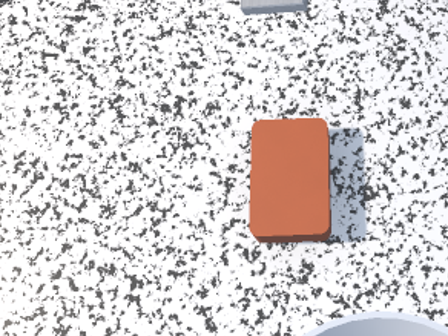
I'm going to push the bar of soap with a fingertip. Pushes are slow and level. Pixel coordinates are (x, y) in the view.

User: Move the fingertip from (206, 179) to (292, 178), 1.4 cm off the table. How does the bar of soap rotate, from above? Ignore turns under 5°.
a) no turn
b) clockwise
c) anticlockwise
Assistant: a
